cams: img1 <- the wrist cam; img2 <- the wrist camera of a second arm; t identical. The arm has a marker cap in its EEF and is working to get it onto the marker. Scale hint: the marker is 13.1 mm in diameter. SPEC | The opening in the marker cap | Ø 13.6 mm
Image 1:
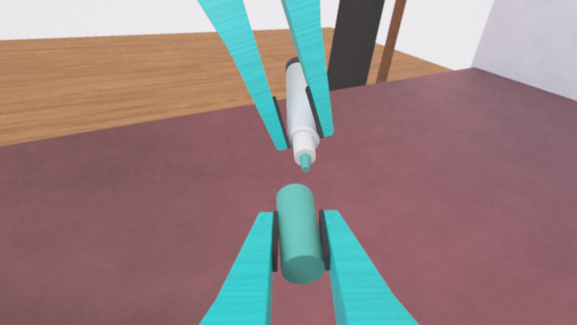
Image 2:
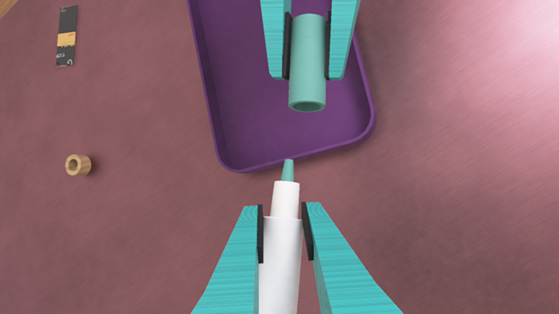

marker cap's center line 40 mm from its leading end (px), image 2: (309, 28)
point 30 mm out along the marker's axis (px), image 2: (294, 99)
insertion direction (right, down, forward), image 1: [-0.01, -0.60, 0.80]
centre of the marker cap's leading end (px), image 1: (294, 197)
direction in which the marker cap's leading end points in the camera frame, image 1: [-0.07, -0.59, 0.80]
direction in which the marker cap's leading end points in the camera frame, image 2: [-0.04, 0.99, -0.17]
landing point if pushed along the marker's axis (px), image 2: (302, 159)
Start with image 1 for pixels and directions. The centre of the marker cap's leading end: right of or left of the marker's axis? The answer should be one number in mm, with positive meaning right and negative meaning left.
-6.7
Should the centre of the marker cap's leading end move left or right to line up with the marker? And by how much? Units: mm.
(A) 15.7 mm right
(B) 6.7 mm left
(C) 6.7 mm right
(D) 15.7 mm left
C
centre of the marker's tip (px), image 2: (289, 159)
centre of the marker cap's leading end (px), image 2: (306, 107)
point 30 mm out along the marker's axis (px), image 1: (309, 208)
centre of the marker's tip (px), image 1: (306, 169)
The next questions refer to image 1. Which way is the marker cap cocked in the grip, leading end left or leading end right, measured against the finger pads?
left
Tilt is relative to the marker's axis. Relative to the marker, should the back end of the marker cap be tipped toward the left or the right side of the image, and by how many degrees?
Toward the left side, 3 degrees
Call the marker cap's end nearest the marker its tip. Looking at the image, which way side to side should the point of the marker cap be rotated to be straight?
Right
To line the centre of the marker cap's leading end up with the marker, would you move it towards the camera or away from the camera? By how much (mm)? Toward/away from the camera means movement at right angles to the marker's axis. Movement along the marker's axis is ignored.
away, 3.2 mm
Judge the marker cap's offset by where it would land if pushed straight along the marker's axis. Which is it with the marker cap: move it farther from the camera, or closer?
Move it farther from the camera, 3.2 mm.
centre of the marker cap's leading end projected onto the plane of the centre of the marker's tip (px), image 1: (293, 165)
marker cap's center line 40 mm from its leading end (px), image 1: (302, 264)
